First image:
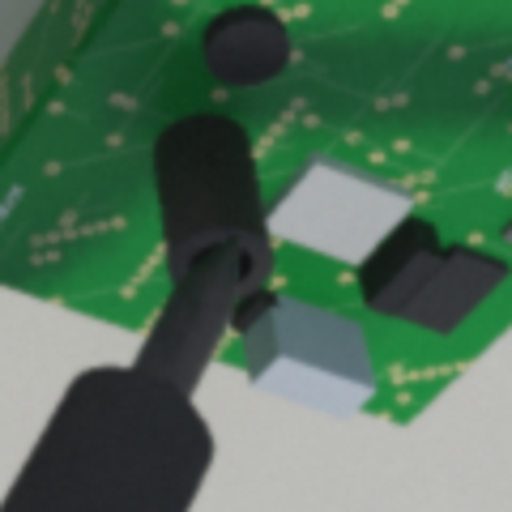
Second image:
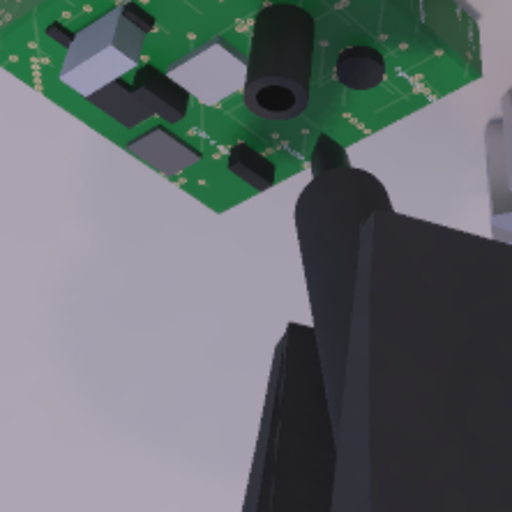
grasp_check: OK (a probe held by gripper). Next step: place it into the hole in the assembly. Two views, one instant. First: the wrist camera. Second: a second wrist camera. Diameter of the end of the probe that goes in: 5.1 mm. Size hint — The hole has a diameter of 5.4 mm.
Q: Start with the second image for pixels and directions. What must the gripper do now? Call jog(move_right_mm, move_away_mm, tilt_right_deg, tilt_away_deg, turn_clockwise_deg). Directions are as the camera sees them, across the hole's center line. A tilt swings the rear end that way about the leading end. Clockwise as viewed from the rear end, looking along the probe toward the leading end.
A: jog(-6.8, -2.3, -8, 26, 0)
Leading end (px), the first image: (236, 237)
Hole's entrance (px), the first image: (220, 265)
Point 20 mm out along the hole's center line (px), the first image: (252, 463)
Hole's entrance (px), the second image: (275, 98)
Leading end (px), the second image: (322, 134)
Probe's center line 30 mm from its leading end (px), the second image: (354, 254)
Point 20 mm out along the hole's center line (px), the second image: (260, 223)
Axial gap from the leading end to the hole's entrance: 3.6 mm
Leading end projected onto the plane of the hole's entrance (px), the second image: (323, 114)
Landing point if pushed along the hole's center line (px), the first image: (231, 204)
